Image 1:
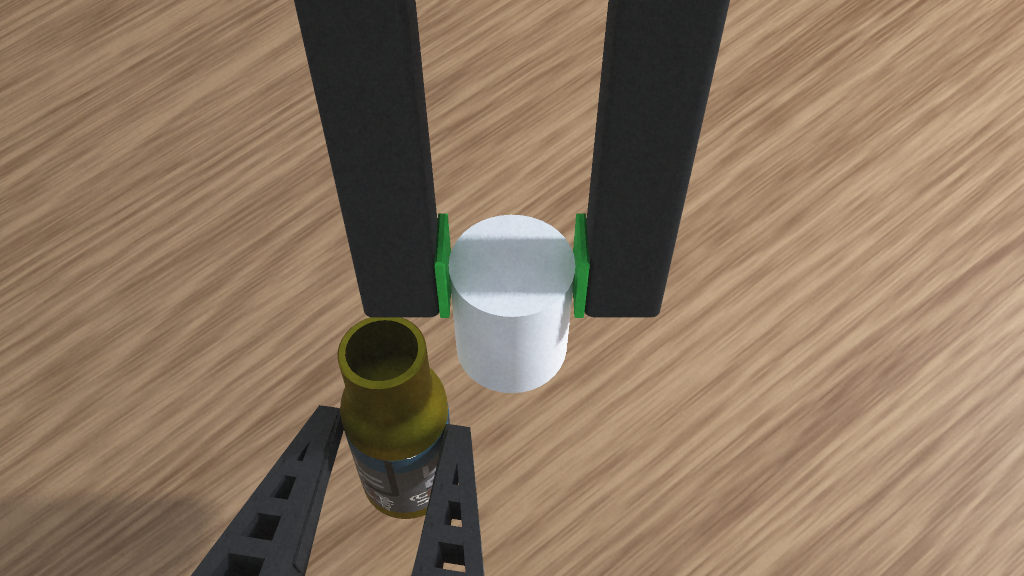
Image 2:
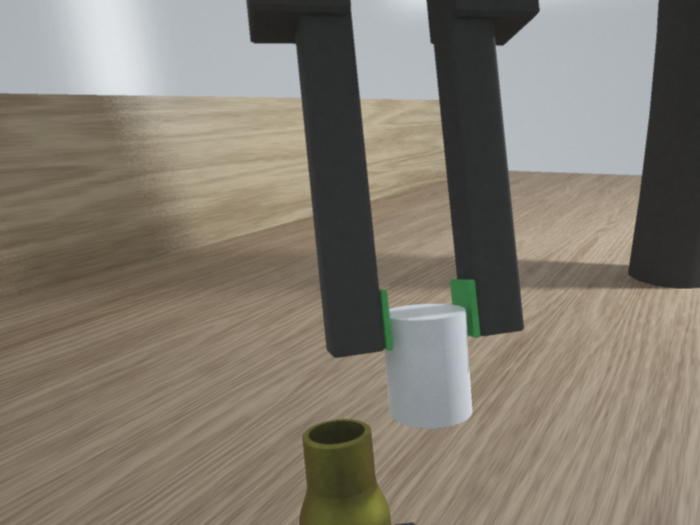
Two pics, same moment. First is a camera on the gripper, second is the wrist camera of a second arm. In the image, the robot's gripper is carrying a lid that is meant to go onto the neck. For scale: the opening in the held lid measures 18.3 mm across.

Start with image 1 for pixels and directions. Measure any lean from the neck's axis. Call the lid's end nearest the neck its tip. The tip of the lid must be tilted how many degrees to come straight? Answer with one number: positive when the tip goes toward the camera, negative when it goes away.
+3°
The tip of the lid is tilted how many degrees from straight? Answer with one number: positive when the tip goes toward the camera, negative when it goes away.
-3°
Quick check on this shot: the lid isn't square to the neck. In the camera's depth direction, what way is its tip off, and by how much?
Away from the camera, 3°
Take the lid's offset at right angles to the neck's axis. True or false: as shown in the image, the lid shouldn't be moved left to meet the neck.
False
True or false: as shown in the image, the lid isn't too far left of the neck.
True
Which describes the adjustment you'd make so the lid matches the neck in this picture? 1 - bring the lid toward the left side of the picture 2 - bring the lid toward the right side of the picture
1
